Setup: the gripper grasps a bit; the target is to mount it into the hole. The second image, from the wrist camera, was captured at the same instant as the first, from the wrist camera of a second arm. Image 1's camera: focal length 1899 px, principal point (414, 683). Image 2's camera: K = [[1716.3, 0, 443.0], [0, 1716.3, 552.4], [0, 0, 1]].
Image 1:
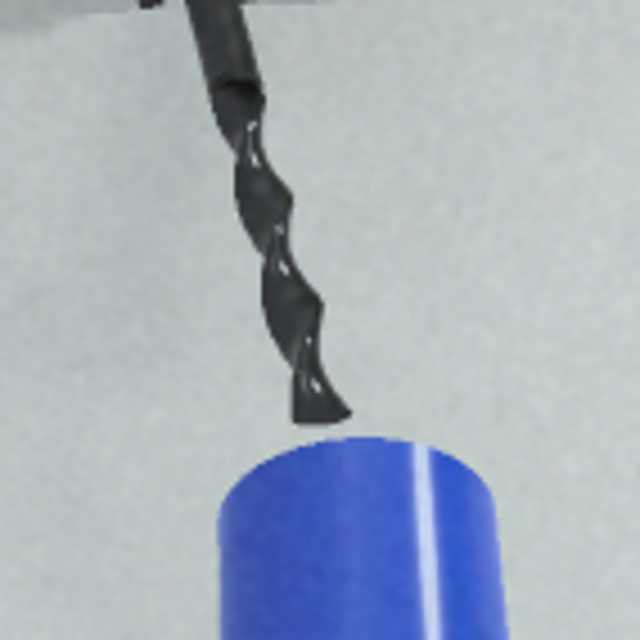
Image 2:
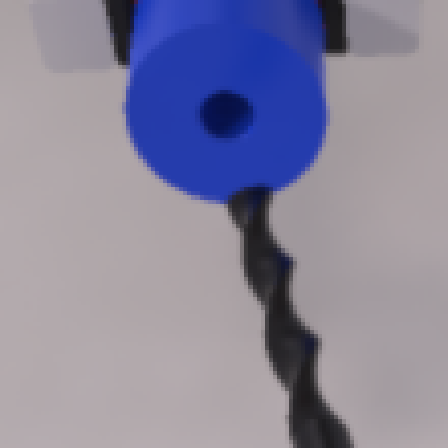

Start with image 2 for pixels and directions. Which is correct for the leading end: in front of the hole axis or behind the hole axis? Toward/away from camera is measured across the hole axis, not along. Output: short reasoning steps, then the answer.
Image 2: leading end at (249, 197), hole at (226, 116)
Image 1: leading end at (322, 416), hole at (357, 525)
Let g be the gap along the axis, d the offset away from image 2's camera, and s the offset to the right in image 2
s ≈ 2.3 mm
In image 2 it looks 6.9 mm out along the axis: 0.5 g + 0.87 d - 0.01 s = 6.9
In image 1 it looks 7.9 mm out along the axis: 0.81 g - 0.58 d - 0.07 s = 7.9
Solving: g = 11.1 mm, d = 1.6 mm
=> Behind
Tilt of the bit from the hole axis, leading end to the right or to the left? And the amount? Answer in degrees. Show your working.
Leading end at (249, 197)
30 mm back along its center line: (310, 402)
If it were straight, that would be at (247, 407)
The difference has a component of 63.0 px to the right
At about 12.87 px/mm, that's 63.0 / 12.87 = 4.9 mm
Its rear end leans asin(4.9 / 30) = 9° that way, so its leading end points to the left
=> Left, 9°
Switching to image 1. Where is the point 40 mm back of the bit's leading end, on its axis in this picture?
(225, 49)
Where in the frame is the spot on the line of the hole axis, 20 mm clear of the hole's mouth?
(344, 304)
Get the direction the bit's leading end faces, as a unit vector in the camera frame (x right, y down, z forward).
[0.22, 0.83, -0.51]
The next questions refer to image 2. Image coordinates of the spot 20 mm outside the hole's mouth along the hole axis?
(223, 236)
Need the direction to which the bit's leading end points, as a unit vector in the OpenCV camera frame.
[-0.24, -0.68, 0.69]
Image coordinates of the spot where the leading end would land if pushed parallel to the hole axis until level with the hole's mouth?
(250, 133)
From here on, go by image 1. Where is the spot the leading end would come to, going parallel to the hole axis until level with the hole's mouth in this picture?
(328, 543)
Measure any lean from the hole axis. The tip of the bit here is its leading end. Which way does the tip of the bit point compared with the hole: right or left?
Right
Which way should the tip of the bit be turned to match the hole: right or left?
Left
